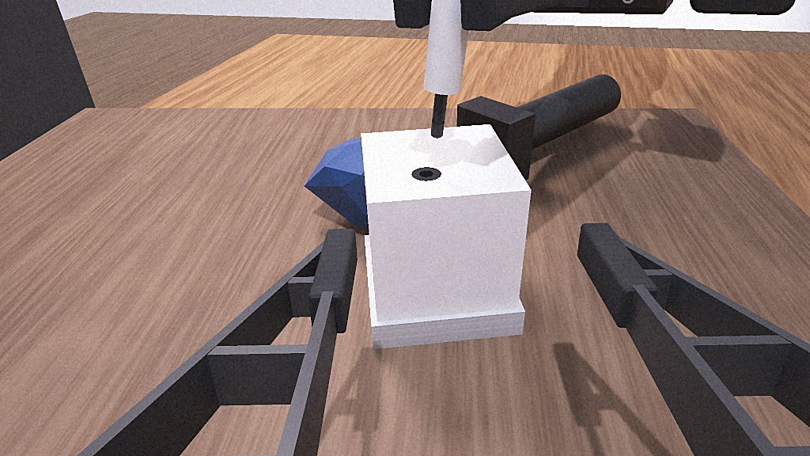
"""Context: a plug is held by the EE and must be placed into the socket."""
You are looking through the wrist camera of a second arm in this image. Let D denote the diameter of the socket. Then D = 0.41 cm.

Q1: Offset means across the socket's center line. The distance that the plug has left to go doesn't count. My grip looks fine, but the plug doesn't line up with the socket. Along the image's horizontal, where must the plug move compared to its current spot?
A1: To the left of it.

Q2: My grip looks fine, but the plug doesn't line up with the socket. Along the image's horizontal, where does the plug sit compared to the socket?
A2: To the right of it.

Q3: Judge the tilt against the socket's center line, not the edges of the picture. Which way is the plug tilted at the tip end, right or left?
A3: Left

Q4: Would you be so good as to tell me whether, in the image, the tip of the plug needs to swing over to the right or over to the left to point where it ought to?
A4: It needs to swing 6° over to the right.

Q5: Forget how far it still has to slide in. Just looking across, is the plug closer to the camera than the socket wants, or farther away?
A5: farther away

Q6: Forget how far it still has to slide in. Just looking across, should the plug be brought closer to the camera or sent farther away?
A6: closer

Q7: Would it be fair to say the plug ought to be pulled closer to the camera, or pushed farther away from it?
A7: pulled
